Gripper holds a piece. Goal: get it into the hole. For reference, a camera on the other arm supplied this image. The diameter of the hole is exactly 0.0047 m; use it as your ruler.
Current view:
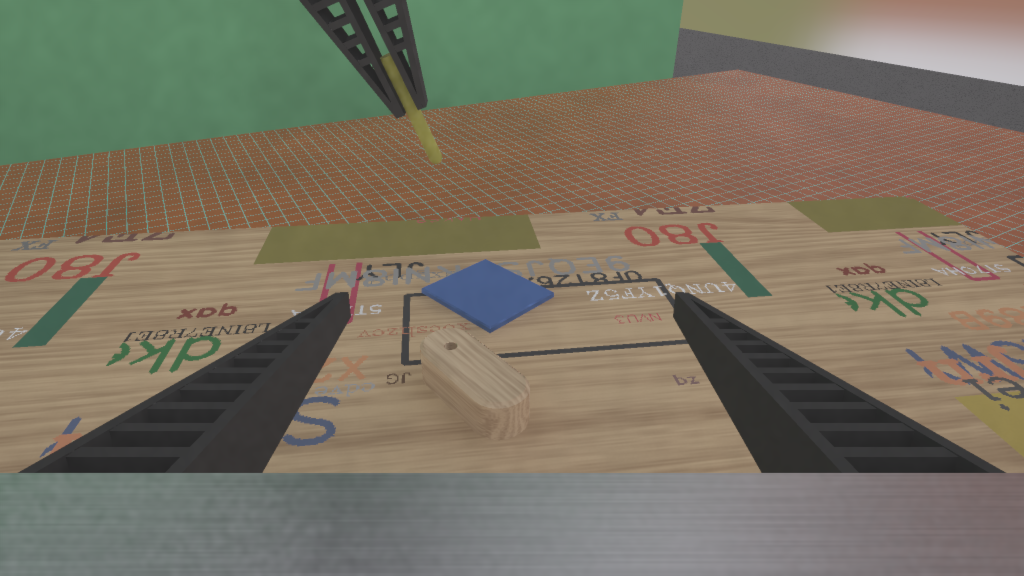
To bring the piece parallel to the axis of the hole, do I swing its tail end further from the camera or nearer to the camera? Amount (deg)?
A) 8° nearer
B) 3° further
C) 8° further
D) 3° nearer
B

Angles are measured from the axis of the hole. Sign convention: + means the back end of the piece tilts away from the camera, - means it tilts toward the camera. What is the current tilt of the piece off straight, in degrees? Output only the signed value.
-3

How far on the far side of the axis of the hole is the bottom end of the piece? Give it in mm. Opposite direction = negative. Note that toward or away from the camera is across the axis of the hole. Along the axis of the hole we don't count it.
+8.4

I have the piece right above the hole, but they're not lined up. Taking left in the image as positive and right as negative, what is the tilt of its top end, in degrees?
21°
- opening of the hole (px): [450, 345]
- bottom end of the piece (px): [438, 162]
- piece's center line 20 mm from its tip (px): [410, 105]
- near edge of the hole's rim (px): [450, 349]
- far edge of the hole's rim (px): [450, 342]
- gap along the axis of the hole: 67.6 mm
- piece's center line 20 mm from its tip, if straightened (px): [434, 100]
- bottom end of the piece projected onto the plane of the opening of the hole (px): [448, 333]
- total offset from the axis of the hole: 8.4 mm
